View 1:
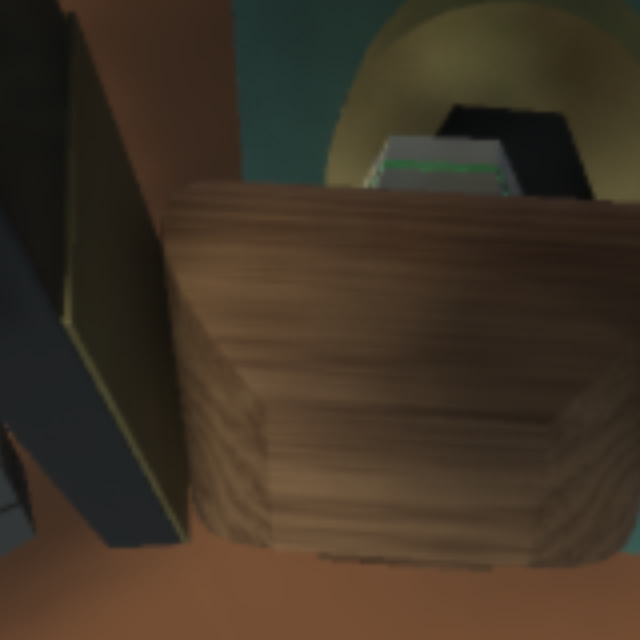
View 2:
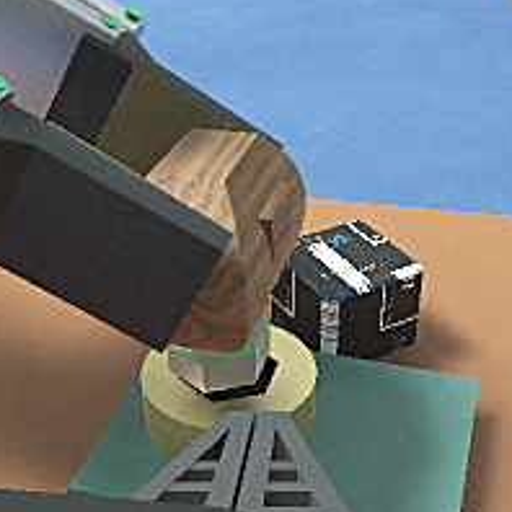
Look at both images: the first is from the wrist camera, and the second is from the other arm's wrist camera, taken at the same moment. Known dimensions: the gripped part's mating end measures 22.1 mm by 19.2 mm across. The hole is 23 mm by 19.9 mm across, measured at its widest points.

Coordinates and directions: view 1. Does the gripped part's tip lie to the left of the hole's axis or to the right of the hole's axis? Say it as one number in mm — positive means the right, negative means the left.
-5.8
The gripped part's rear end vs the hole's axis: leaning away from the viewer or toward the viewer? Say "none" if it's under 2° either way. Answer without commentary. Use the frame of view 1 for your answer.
Toward
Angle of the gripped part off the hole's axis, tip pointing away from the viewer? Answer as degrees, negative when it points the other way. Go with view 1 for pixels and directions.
3
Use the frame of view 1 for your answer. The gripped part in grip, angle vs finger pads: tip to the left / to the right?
Right
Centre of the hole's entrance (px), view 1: x=498, y=207
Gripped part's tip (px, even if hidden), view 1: x=439, y=230
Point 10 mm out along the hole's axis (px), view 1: x=490, y=251
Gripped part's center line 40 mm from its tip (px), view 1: x=410, y=435
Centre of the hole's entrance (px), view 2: x=229, y=370
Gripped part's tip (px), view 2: x=220, y=363
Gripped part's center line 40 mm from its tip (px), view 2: x=209, y=192
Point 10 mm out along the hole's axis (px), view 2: x=228, y=334
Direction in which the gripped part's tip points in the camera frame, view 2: [0.00, 0.84, 0.54]
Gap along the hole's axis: 6.3 mm
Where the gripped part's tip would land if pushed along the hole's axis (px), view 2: x=221, y=386
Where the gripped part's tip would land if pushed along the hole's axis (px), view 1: x=446, y=203
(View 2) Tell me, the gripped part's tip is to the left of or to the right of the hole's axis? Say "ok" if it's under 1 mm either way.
Left
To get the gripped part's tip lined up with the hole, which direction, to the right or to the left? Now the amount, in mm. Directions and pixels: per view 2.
Right, 1.8 mm
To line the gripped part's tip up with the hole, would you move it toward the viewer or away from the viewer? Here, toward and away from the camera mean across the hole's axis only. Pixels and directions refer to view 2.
Away
